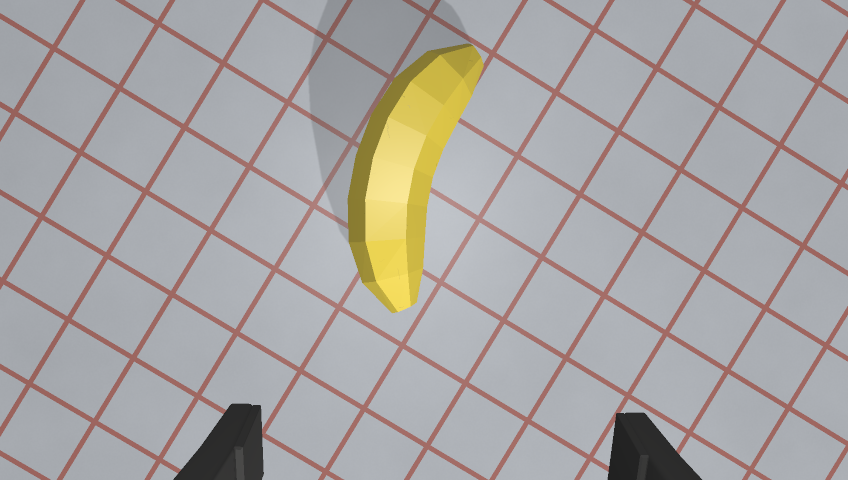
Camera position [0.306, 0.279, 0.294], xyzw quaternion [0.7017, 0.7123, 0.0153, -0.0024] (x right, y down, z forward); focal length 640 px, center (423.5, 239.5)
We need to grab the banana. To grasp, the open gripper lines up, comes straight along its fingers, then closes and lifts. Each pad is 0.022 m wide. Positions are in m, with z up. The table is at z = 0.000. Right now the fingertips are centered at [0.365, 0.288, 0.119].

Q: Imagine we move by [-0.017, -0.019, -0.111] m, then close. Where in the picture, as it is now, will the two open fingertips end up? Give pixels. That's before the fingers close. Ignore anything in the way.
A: [276, 319] and [490, 324]

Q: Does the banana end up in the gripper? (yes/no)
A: no

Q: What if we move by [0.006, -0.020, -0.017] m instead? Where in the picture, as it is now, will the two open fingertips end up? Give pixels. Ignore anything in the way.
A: [209, 440] and [527, 446]
